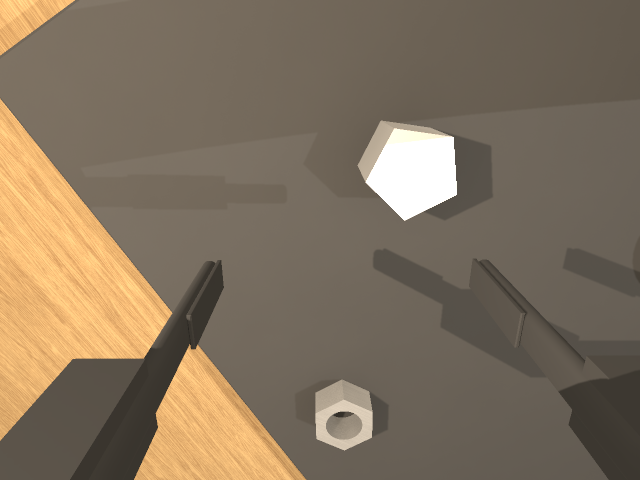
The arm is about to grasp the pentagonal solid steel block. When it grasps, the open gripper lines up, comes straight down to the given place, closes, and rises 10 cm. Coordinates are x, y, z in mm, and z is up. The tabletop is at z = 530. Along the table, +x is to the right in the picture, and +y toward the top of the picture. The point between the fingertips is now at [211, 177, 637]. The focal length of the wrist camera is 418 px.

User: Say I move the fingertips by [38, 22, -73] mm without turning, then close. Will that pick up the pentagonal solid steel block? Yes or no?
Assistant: Yes

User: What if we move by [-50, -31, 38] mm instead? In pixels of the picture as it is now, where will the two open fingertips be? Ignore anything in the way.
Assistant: [33, 424] and [331, 422]

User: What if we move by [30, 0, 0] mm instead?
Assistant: [307, 273] and [554, 272]

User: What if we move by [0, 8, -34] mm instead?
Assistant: [238, 222] and [445, 221]
